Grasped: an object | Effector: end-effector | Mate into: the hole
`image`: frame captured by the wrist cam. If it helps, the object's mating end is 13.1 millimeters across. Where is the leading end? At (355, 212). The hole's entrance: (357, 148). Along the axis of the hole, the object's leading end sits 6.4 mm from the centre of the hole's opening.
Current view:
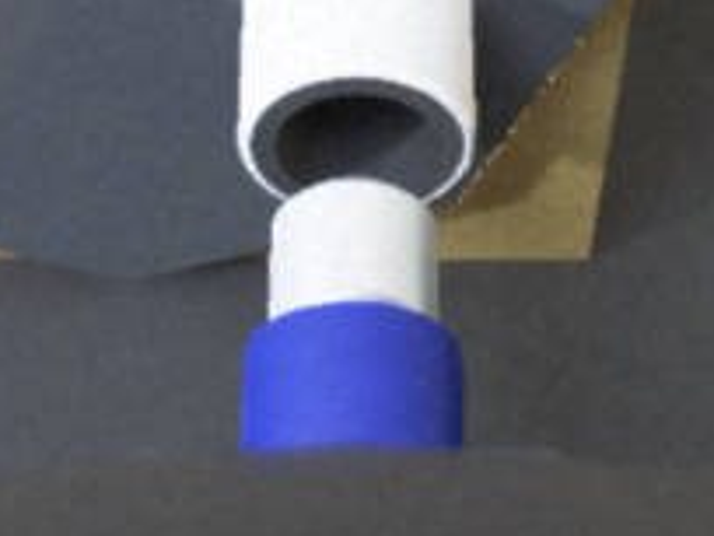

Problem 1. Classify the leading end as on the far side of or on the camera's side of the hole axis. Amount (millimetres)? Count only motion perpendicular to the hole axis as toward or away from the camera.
0 mm
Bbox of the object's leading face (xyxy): [298, 177, 412, 245]
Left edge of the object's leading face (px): (298, 211)
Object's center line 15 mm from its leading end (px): (353, 372)
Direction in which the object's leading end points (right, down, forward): [0.01, -0.89, 0.46]
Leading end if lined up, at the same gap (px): (356, 212)
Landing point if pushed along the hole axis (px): (355, 148)
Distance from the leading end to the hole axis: 0 mm
